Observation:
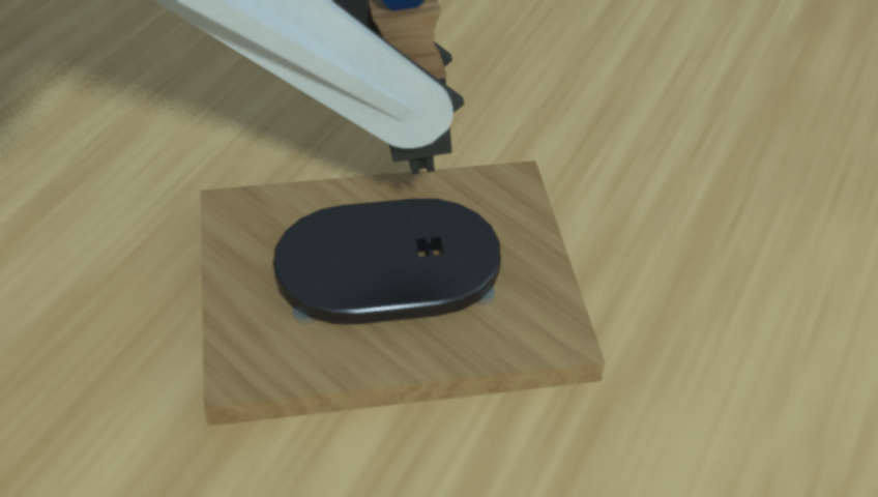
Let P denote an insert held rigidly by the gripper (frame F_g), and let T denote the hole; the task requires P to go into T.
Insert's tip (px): (421, 166)
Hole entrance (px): (429, 246)
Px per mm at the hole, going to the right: 4.8
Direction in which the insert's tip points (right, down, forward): [0.08, 0.76, 0.64]
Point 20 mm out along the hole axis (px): (431, 173)
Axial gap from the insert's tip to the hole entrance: 17.9 mm
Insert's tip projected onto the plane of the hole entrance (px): (420, 231)
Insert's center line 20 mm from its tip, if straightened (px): (422, 85)
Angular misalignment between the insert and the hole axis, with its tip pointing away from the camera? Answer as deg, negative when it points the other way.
-4
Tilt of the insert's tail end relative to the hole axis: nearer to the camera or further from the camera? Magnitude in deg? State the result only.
Further, 4°
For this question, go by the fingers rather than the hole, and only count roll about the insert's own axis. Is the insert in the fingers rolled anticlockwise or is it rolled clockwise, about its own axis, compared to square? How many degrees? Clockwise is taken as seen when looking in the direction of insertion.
0°
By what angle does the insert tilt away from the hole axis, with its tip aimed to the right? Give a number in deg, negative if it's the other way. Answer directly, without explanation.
6
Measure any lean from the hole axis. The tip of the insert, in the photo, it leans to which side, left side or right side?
right
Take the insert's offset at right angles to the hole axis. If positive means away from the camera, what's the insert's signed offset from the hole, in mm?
+4.4 mm
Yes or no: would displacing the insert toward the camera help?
Yes
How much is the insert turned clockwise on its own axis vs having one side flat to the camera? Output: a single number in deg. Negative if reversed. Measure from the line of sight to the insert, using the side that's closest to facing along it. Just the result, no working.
-5
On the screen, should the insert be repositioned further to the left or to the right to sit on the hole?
It should be repositioned further to the right.
